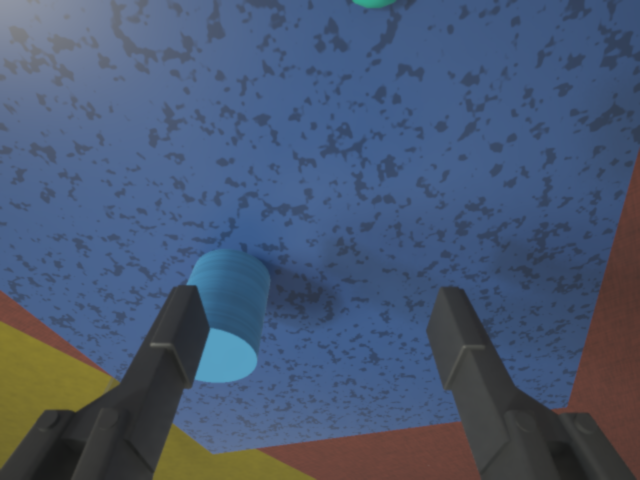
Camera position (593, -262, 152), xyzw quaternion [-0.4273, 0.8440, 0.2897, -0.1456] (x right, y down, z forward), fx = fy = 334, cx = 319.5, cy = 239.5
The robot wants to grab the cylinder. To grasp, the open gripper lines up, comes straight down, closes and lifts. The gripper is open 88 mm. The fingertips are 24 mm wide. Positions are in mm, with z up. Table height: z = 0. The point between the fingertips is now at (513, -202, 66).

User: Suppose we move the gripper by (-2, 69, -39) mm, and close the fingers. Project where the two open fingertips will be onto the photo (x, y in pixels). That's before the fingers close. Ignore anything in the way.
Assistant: (141, 304) and (299, 305)

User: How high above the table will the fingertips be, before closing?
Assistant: 28 mm

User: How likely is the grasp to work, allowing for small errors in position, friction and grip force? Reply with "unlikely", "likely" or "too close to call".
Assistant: likely

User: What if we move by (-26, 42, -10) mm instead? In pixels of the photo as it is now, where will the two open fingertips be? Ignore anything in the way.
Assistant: (193, 354) and (371, 355)

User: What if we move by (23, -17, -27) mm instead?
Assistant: (208, 207) and (429, 208)

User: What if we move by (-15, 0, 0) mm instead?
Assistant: (233, 328) and (447, 329)

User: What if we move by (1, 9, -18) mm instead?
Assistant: (199, 283) and (400, 285)

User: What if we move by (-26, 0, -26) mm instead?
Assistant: (260, 294) and (440, 296)

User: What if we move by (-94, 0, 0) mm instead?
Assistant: (341, 404) and (508, 405)

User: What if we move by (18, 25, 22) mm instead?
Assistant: (95, 359) and (357, 360)
